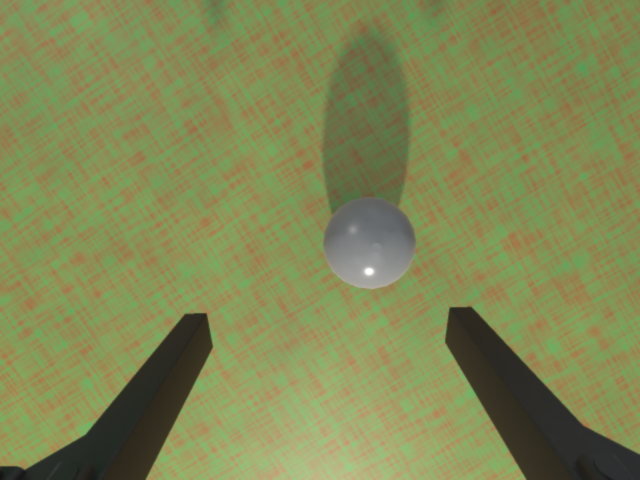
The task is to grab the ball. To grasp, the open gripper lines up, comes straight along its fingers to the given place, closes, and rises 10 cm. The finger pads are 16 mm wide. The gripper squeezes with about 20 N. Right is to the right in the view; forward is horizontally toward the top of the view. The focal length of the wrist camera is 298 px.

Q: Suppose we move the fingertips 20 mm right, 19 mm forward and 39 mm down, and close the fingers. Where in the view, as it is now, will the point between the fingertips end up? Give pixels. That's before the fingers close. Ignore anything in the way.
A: (366, 262)

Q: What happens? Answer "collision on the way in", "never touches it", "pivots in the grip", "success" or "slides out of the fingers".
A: success
